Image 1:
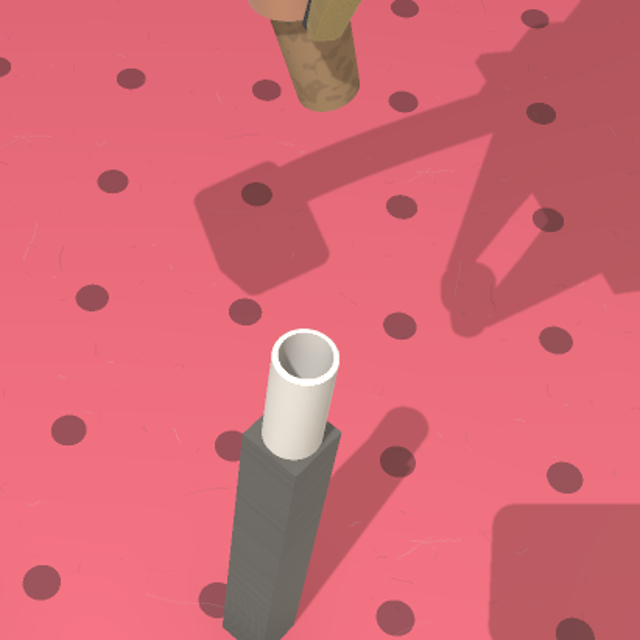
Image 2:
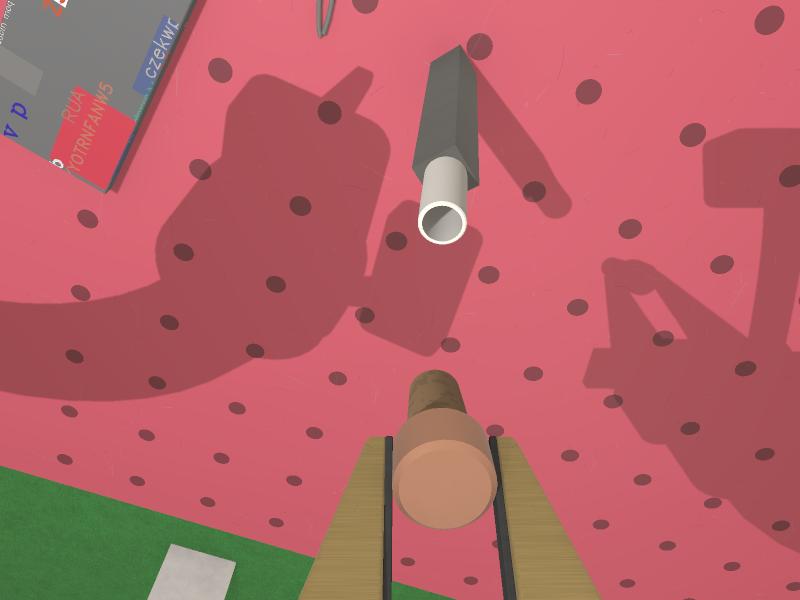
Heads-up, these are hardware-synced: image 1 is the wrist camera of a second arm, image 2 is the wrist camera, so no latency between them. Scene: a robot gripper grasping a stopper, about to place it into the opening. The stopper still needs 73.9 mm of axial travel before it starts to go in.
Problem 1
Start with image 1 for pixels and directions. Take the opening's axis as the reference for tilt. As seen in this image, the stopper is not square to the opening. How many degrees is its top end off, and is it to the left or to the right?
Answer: 17 degrees, to the left
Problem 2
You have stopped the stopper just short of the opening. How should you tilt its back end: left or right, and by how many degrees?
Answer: Right, 17°
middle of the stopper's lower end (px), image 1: x=328, y=88
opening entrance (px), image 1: x=305, y=355
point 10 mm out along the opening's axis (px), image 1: x=310, y=328
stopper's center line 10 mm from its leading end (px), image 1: x=315, y=38
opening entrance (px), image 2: x=442, y=223
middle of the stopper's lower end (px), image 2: x=434, y=392
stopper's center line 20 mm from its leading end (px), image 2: x=440, y=449
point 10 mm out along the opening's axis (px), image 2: x=440, y=241
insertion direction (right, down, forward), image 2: [0.09, -0.57, 0.82]
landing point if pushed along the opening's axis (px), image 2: x=446, y=212
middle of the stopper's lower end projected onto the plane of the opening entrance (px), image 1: x=287, y=355
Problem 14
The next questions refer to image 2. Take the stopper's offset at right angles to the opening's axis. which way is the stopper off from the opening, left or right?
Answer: right
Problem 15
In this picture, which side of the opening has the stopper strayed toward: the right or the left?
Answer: It has strayed toward the right.
